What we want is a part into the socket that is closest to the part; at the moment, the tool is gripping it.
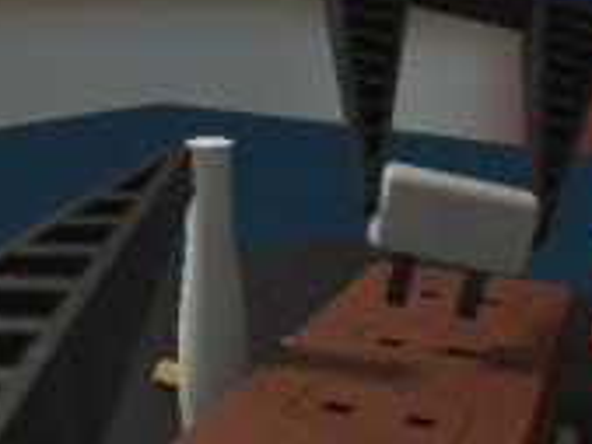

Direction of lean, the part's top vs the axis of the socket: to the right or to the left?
Right
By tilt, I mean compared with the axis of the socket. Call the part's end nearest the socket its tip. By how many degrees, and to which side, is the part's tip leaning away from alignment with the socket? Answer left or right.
12 degrees, left
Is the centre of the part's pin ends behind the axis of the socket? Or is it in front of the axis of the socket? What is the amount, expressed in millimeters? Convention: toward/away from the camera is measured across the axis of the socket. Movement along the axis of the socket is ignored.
Can't tell exactly from this view: probably between 9 mm in front and 3 mm behind. A closer look or another angle would help.
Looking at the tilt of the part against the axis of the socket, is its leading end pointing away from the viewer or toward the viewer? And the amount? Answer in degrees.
Away, 2 degrees
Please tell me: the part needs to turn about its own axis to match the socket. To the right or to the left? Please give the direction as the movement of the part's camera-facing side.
Left
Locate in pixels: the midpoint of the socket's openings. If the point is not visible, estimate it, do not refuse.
[426, 347]
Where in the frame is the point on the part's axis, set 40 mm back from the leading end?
[463, 186]
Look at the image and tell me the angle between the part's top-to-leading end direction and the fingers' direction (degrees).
53 degrees
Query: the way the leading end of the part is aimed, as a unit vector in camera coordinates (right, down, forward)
[-0.22, 0.94, 0.26]
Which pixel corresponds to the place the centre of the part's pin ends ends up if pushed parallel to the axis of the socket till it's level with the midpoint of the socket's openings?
[427, 346]
